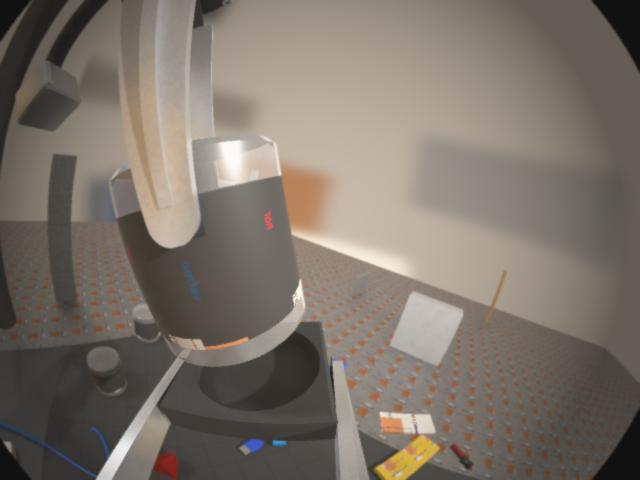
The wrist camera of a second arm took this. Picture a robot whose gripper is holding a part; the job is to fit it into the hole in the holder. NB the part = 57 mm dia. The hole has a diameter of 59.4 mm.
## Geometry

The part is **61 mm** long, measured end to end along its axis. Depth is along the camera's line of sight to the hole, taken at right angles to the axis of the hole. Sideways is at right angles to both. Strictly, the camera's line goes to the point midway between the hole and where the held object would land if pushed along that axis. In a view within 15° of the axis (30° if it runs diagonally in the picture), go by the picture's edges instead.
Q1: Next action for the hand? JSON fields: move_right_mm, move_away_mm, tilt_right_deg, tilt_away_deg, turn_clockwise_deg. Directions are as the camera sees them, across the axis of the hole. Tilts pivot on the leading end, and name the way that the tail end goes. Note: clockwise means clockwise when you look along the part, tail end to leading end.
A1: {"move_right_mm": 5.3, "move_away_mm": 2.5, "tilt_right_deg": 9, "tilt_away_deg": 2, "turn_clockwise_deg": 0}
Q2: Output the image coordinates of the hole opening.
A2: (255, 359)
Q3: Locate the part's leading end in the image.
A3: (234, 317)
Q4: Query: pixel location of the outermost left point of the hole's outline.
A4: (193, 367)
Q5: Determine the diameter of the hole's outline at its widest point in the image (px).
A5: 127 px
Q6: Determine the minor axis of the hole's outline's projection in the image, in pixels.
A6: 85 px
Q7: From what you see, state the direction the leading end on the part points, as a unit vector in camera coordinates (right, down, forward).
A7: [0.15, 0.94, 0.30]
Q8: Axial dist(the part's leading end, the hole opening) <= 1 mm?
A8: No
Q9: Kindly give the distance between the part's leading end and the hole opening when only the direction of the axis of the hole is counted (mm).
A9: 26 mm
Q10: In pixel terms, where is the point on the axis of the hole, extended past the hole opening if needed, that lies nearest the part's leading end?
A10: (246, 312)
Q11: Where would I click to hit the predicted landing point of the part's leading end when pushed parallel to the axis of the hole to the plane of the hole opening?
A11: (244, 365)
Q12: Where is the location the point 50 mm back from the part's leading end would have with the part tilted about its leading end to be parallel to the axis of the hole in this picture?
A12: (219, 185)
